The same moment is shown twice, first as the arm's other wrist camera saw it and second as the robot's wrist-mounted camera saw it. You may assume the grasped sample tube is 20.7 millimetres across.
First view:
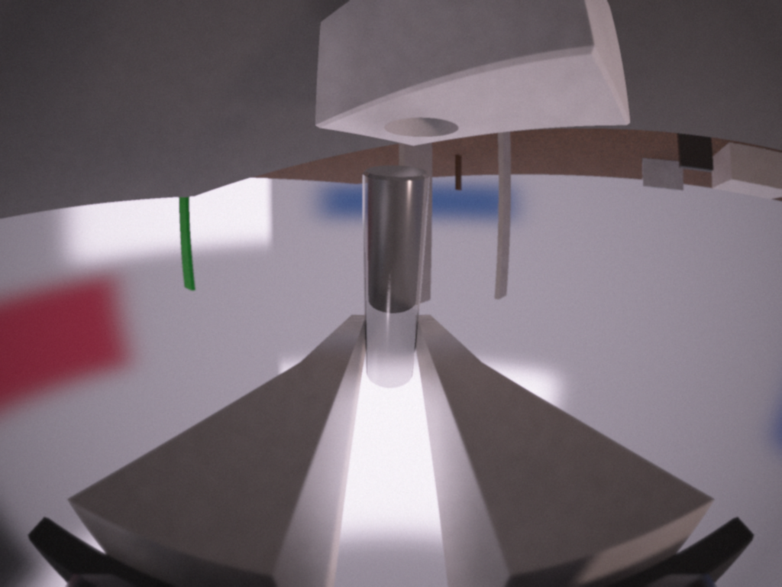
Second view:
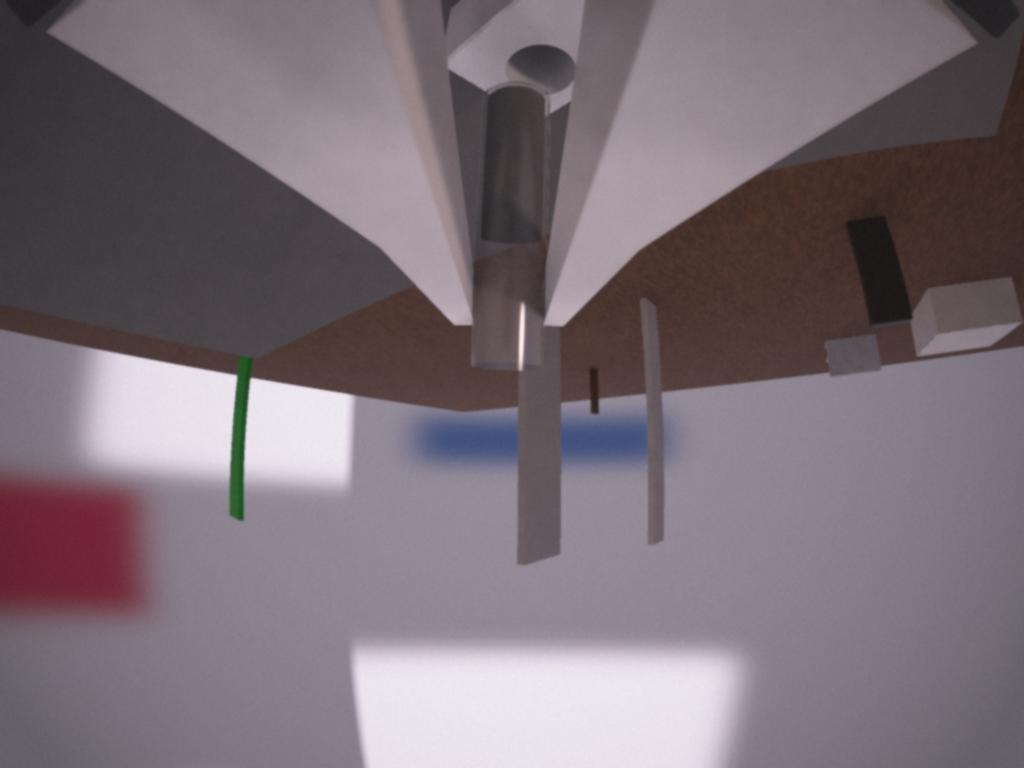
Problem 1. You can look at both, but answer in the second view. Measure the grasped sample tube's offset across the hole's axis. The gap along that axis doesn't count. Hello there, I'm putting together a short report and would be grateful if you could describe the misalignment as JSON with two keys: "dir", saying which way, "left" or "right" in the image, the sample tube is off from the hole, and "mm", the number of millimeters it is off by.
{"dir": "left", "mm": 8}

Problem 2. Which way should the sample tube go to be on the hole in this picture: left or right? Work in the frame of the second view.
right

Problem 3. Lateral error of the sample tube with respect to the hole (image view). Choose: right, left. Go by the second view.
Left

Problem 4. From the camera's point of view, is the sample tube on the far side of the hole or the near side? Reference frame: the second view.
The near side

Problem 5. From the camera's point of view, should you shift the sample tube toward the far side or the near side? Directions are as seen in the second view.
The far side

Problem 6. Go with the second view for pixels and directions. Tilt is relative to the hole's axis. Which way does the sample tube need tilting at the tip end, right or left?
Left

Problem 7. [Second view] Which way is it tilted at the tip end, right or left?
right

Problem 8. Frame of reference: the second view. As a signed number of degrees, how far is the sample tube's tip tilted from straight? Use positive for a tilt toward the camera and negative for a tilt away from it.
+19.2°

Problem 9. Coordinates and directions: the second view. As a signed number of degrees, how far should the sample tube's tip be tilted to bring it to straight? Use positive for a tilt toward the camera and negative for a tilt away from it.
-19.2°

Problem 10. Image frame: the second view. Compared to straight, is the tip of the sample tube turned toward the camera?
Yes
